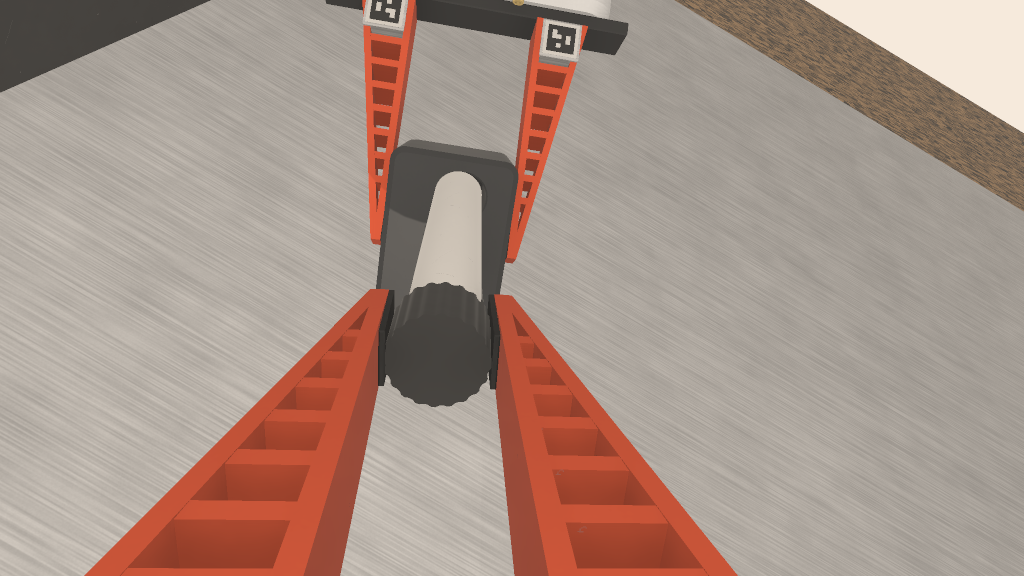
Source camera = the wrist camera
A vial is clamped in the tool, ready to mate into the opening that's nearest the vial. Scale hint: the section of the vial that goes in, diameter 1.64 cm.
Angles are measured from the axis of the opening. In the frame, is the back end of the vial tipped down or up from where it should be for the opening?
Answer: down

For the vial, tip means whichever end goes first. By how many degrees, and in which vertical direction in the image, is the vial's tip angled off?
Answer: 8° up

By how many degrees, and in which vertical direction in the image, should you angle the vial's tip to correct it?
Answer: 8° down

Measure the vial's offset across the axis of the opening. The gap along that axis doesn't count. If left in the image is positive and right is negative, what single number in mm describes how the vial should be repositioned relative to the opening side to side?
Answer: -1 mm

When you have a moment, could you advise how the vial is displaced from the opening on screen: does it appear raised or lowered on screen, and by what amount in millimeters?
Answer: Raised, 4 mm

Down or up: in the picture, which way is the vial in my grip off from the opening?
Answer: up

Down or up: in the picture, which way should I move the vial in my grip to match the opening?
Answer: down
